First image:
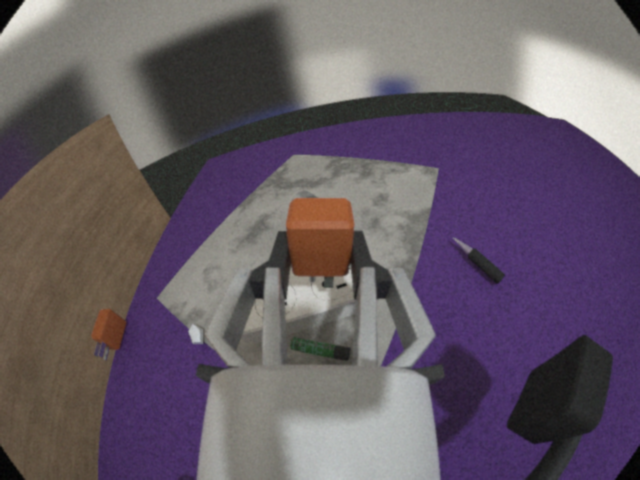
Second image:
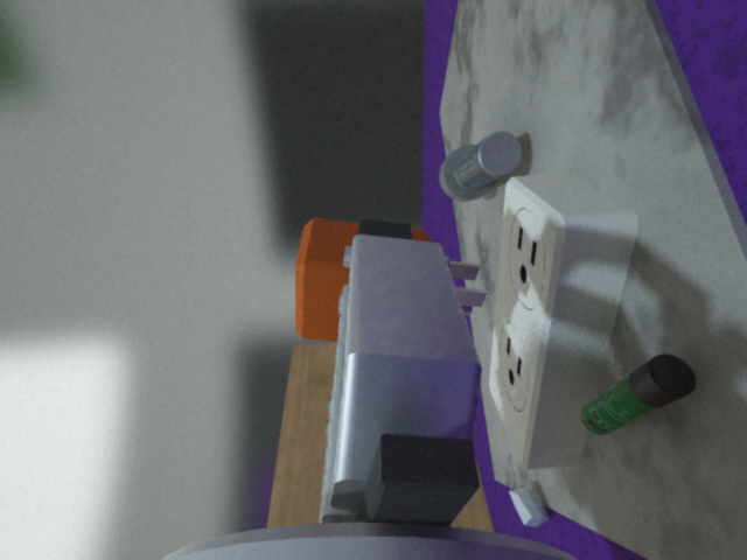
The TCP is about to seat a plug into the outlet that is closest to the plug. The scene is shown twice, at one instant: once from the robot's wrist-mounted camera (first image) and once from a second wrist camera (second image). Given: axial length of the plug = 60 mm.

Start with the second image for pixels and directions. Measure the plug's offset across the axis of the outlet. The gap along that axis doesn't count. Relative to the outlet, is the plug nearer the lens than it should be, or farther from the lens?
Nearer

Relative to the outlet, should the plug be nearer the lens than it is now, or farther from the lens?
Farther

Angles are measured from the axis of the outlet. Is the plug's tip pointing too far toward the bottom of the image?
Yes

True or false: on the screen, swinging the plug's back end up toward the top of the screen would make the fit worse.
True

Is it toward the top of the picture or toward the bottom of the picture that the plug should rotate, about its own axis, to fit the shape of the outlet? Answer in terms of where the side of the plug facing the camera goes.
up

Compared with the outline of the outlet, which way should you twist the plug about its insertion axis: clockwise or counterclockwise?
Twist it counterclockwise.

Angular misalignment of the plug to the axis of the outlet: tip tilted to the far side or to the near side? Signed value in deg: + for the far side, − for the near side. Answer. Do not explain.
+5.3

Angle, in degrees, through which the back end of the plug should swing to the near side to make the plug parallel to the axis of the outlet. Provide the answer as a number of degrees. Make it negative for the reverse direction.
-5.3
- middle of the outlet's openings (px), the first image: x=332, y=281
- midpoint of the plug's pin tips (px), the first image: x=320, y=280
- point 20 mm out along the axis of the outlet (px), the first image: x=328, y=266
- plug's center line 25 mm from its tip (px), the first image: x=320, y=255
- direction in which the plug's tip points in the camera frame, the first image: [0.01, 0.74, 0.68]
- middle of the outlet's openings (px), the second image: x=525, y=259
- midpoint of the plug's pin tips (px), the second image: x=477, y=296
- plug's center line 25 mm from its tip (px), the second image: x=404, y=288
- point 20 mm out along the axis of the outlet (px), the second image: x=467, y=263
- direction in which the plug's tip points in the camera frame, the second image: [0.99, 0.10, 0.08]
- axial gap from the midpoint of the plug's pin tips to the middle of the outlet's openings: 18.5 mm
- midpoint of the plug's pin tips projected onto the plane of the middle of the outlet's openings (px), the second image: x=531, y=291
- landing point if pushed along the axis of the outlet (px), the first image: x=325, y=293

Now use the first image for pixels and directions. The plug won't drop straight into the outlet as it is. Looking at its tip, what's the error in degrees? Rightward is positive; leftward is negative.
-11.3°

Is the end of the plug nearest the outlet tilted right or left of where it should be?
left
